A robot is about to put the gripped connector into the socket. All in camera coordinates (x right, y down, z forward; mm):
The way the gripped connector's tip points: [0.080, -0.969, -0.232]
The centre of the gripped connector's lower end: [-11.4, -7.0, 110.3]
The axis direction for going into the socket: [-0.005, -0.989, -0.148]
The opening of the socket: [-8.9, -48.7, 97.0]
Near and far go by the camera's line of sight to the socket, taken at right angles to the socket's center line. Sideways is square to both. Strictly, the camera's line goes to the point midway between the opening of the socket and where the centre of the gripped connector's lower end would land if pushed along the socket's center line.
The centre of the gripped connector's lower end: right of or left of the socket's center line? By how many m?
0.0020 m left
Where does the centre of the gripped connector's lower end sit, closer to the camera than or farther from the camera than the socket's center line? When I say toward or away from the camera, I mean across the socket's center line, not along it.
Farther
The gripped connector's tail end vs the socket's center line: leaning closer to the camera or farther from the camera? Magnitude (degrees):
5° farther
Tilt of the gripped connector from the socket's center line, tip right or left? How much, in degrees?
4° right
